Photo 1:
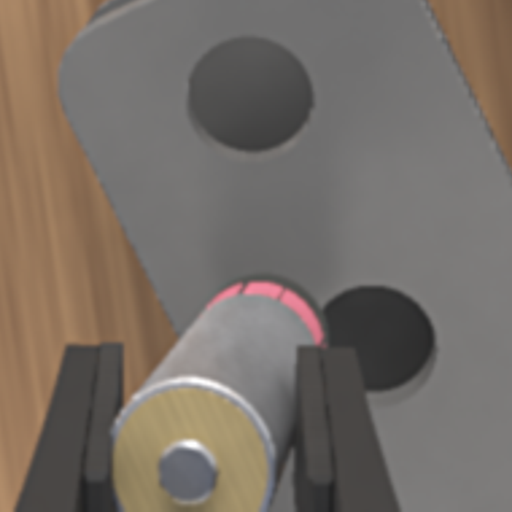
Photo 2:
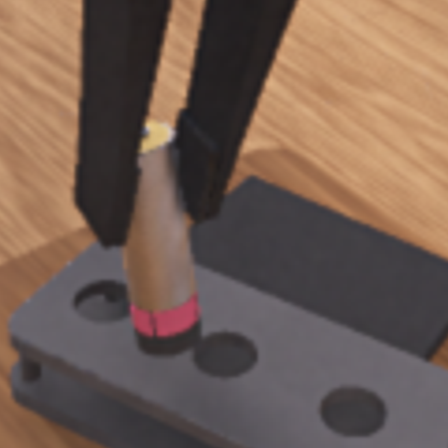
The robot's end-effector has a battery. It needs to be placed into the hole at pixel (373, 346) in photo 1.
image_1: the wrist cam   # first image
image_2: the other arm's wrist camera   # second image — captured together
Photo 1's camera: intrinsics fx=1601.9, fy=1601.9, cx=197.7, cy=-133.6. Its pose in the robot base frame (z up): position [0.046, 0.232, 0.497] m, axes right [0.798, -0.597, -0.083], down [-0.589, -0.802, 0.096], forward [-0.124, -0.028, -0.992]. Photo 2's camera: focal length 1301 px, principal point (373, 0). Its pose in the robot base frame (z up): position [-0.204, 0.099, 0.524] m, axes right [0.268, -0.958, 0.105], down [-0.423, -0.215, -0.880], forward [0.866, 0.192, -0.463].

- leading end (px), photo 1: (265, 337)
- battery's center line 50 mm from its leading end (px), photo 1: (189, 469)
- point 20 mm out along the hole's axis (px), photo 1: (377, 422)
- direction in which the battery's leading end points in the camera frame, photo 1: [0.17, 0.07, 0.98]
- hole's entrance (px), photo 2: (224, 354)
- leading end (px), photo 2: (169, 337)
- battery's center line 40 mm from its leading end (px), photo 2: (145, 179)
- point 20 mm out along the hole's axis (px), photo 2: (229, 284)
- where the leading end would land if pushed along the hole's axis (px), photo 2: (168, 364)
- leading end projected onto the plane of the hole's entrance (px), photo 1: (268, 311)

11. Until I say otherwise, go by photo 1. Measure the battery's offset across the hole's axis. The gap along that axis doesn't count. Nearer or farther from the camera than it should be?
nearer

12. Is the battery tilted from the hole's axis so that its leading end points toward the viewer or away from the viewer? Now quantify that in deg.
away, 10 deg

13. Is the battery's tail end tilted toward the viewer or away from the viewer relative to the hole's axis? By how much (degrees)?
toward, 10 deg

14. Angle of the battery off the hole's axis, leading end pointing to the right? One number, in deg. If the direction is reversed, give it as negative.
5

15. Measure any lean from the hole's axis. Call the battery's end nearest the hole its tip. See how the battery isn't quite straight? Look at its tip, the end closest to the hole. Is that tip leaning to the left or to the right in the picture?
Right

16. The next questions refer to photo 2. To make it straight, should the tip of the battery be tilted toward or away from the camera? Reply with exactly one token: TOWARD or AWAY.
AWAY

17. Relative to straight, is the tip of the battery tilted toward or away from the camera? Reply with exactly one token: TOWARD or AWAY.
TOWARD
